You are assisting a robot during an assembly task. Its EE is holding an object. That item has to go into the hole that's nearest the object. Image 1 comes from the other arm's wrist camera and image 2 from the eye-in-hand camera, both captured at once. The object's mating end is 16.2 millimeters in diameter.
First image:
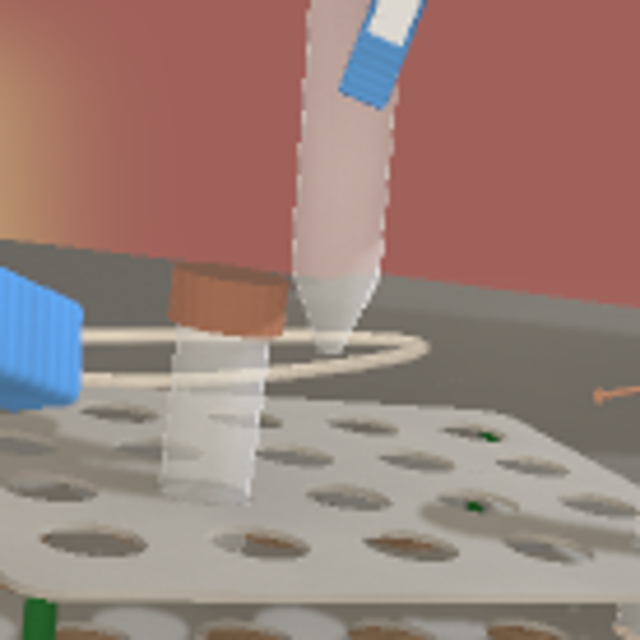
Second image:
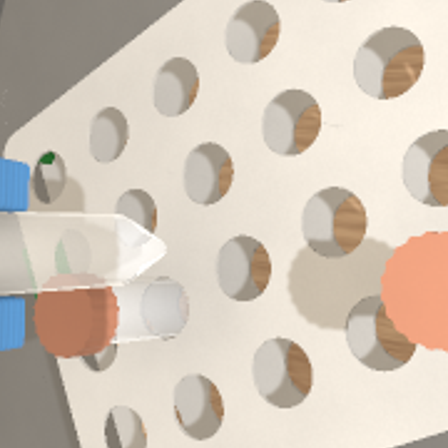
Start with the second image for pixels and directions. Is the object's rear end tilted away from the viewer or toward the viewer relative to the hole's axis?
away
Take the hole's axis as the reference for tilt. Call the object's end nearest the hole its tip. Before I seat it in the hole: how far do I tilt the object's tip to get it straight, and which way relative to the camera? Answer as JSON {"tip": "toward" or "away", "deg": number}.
{"tip": "away", "deg": 4}
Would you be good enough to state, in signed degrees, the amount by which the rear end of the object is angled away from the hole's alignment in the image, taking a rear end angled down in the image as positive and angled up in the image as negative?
+2°
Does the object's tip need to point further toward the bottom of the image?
Yes
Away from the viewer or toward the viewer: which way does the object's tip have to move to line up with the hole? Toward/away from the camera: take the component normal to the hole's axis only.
toward
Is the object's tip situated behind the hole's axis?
yes
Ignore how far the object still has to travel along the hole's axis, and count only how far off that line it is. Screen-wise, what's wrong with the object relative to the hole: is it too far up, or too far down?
It's too far up on the screen.
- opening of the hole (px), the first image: (346, 496)
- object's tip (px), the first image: (329, 351)
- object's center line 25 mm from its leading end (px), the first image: (340, 215)
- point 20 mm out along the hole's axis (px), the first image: (362, 393)
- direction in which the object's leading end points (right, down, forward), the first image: [-0.10, 0.92, 0.38]
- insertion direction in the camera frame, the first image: [-0.16, 0.93, 0.34]
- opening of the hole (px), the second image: (242, 268)
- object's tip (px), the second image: (160, 248)
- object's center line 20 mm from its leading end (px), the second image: (99, 250)
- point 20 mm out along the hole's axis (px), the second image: (198, 268)
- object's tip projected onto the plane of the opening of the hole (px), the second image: (219, 250)
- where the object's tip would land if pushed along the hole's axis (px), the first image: (309, 484)
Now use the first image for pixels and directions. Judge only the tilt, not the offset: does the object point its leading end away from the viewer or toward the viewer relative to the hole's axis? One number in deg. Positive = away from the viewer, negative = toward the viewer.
2
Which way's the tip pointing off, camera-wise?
Away from the camera.
